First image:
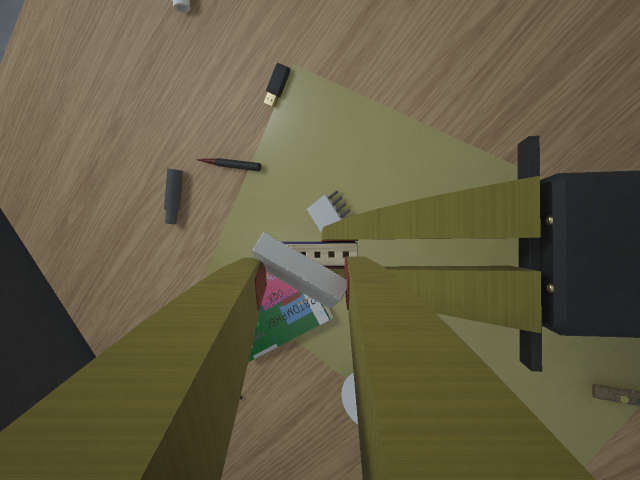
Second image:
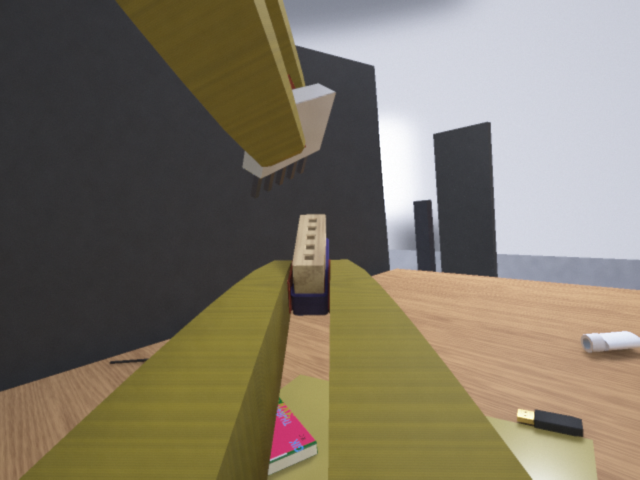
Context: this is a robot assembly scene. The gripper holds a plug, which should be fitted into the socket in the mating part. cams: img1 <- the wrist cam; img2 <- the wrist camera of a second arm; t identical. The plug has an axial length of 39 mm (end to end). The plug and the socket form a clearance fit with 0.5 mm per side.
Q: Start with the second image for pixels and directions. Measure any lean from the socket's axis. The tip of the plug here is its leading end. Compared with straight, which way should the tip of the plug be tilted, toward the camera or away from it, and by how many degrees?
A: Toward the camera, 12.0°
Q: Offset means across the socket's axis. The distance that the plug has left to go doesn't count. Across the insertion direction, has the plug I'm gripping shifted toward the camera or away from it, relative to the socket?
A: It has shifted away from the camera.
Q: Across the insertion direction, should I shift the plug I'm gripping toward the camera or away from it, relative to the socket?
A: I should shift it toward the camera.
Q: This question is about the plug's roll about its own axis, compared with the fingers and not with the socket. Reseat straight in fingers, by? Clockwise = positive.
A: -28.8°
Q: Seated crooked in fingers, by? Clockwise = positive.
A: +28.8°
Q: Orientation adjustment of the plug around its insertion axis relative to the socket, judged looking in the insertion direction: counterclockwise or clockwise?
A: counterclockwise
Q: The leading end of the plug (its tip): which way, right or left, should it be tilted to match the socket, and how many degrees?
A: Right, 15.3°
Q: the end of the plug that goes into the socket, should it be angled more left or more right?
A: right
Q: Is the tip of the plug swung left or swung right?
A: It's swung left.
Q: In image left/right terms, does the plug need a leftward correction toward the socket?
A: No
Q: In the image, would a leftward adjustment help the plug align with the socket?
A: No
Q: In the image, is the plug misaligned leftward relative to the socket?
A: Yes
